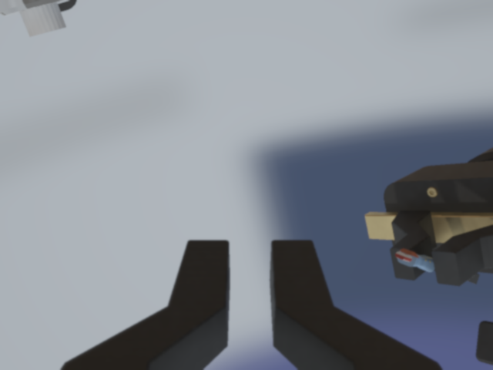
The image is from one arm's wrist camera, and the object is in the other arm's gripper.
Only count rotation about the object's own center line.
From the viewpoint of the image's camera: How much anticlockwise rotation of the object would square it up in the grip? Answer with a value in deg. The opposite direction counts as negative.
15

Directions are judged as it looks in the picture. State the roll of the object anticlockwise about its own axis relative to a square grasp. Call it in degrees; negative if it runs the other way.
-15
